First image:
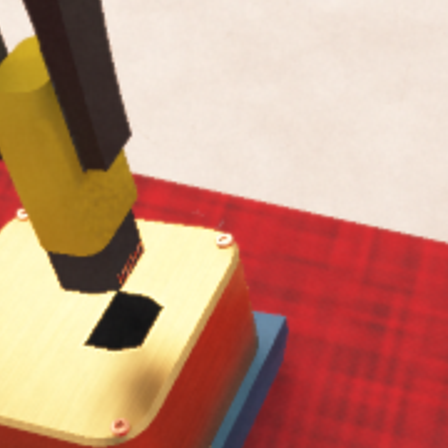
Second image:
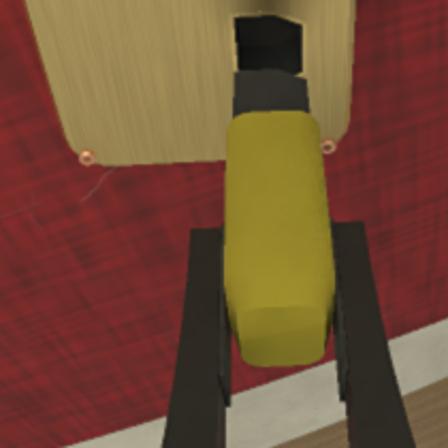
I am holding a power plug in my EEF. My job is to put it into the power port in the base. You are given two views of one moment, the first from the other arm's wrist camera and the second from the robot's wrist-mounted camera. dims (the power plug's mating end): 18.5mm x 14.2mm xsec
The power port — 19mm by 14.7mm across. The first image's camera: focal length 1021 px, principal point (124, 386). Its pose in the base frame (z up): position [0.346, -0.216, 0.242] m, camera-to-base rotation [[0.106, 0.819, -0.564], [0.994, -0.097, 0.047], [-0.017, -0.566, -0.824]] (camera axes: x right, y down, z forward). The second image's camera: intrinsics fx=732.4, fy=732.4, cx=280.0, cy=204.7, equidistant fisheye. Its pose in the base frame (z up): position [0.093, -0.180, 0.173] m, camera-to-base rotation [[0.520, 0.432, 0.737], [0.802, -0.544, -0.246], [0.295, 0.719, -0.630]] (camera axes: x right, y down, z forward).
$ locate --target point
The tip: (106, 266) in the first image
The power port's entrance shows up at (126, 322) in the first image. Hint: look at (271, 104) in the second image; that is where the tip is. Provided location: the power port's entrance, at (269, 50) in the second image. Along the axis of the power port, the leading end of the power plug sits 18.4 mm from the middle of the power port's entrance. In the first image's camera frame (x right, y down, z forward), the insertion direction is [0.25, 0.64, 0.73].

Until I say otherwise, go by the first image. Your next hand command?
It's lined up and straight, so push it straight in.
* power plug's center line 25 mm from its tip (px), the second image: (275, 197)
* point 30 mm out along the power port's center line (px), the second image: (273, 145)
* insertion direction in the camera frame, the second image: [-0.04, -0.76, 0.65]
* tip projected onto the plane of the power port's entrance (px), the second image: (269, 49)
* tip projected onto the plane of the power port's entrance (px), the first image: (126, 321)
